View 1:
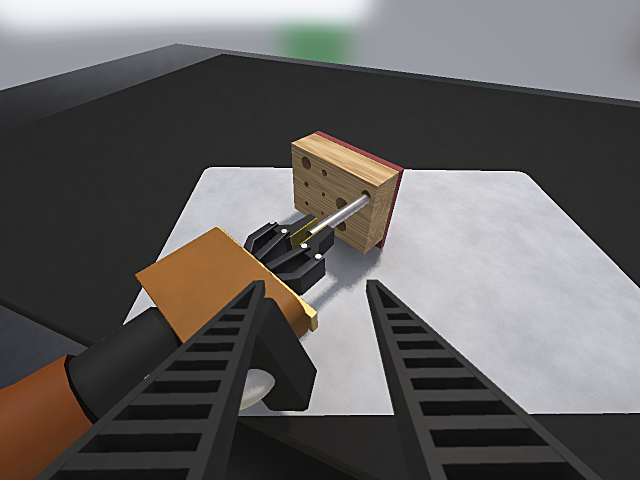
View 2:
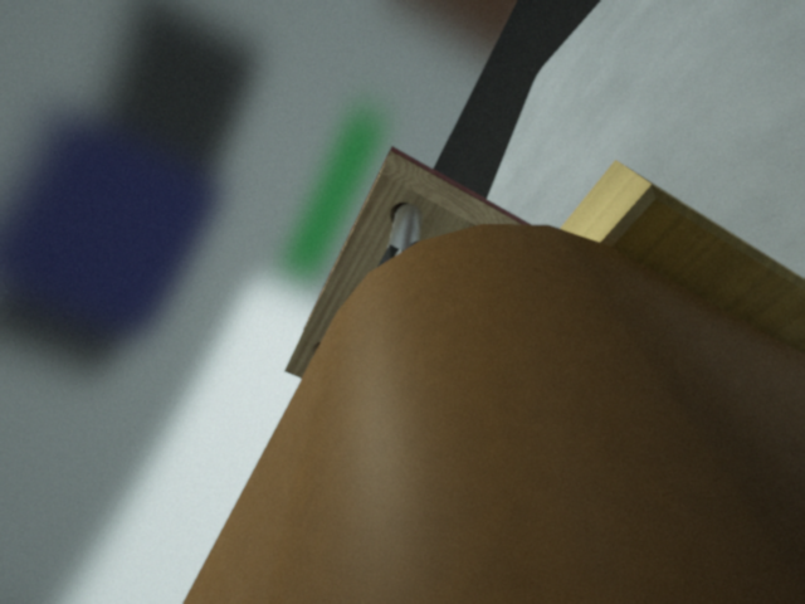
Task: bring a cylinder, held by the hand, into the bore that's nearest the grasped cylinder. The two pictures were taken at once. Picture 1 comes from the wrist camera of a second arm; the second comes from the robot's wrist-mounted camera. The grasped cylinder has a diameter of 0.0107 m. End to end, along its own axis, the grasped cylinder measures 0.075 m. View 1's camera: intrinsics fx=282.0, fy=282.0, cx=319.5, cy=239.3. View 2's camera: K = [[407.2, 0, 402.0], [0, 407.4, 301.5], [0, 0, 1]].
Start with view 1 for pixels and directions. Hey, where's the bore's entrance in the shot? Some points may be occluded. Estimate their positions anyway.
[365, 195]

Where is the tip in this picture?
[365, 198]

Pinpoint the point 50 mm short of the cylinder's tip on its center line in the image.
[330, 222]

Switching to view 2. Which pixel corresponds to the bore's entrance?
[403, 215]

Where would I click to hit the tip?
[408, 217]

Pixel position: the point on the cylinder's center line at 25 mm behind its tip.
[404, 243]

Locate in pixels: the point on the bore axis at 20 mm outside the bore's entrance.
[399, 235]

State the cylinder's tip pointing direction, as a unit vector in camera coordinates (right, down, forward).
[0.08, -0.54, 0.84]

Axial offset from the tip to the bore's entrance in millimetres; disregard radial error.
3 mm

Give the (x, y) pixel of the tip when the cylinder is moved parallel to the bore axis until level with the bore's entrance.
[409, 214]

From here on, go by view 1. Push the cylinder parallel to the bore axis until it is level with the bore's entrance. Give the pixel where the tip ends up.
[366, 197]
